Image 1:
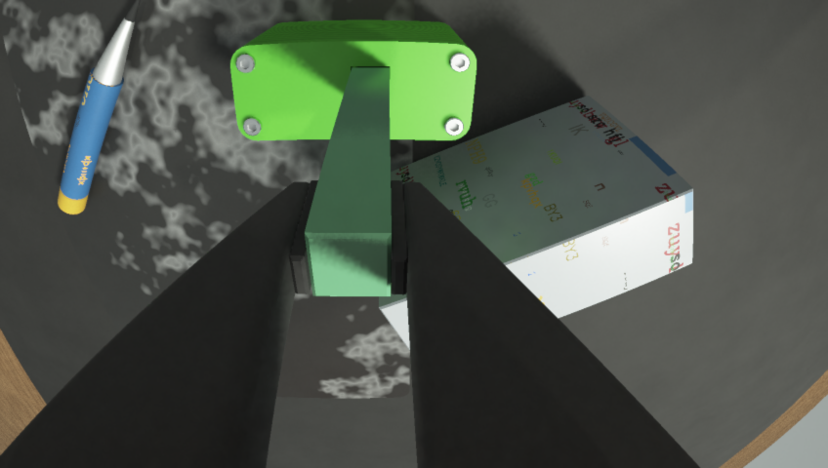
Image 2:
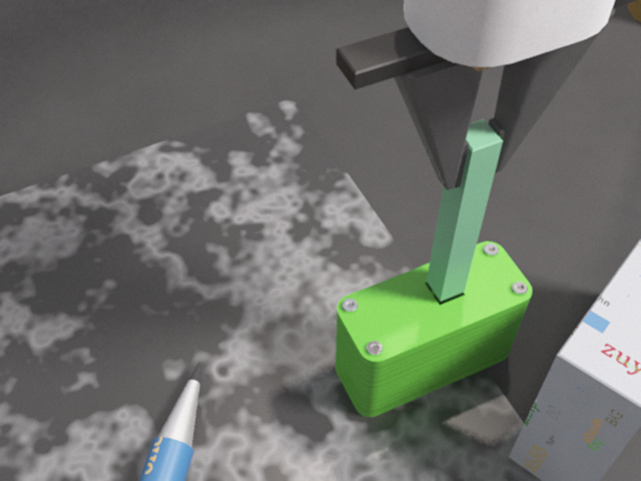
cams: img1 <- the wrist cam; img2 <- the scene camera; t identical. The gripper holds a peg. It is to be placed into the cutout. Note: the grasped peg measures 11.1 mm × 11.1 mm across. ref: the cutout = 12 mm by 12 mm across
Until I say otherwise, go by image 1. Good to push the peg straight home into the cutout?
Yes. It's lined up and straight, so push it straight in.
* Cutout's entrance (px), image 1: [370, 84]
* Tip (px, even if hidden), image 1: [370, 84]
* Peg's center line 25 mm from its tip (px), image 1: [366, 112]
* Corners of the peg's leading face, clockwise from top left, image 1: [354, 68], [387, 69], [386, 100], [354, 100]
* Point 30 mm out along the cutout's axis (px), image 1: [365, 118]
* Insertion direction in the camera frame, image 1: [-0.06, -0.59, 0.81]
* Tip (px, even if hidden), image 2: [445, 286]
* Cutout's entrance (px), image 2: [444, 288]
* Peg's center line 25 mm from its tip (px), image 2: [453, 249]
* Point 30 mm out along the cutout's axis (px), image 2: [454, 243]
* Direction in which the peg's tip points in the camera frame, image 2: [0.00, 0.61, 0.79]
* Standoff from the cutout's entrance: 1.1 mm
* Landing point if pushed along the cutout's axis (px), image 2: [444, 288]
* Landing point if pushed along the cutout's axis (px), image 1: [370, 83]
